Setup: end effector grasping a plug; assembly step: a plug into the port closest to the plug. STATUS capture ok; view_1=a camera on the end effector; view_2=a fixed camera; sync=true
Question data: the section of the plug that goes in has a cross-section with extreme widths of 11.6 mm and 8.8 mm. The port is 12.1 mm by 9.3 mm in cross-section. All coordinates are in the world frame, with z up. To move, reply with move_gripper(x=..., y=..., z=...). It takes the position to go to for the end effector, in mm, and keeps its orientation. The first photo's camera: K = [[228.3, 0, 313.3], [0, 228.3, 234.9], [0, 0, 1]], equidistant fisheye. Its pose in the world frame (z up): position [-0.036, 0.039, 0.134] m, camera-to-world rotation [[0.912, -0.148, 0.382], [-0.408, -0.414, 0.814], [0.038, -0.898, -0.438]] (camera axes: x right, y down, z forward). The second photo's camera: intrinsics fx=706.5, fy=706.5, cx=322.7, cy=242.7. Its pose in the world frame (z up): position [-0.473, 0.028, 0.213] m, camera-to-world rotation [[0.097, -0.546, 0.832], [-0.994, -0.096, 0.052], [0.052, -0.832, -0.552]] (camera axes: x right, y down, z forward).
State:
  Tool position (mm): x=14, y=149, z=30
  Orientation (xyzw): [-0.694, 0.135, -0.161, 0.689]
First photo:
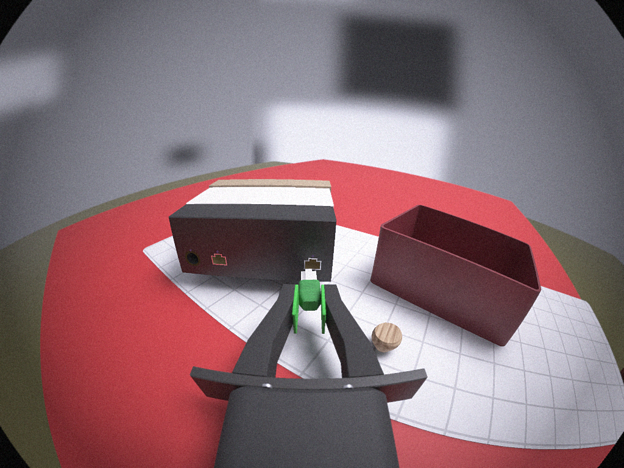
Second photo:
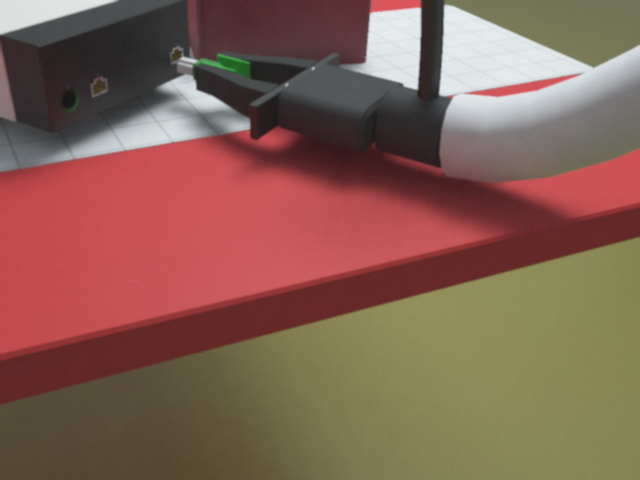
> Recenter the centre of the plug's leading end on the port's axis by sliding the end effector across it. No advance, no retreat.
move_gripper(x=17, y=148, z=35)
